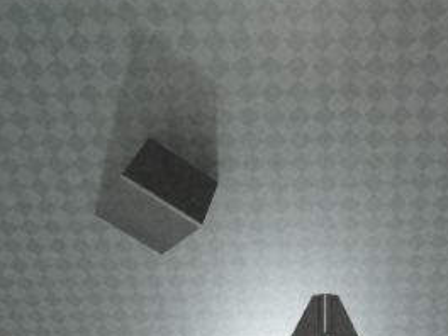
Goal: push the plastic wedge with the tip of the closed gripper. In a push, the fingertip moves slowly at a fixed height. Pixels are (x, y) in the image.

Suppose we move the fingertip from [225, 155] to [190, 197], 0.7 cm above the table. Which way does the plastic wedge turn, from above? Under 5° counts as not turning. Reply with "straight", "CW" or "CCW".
CW
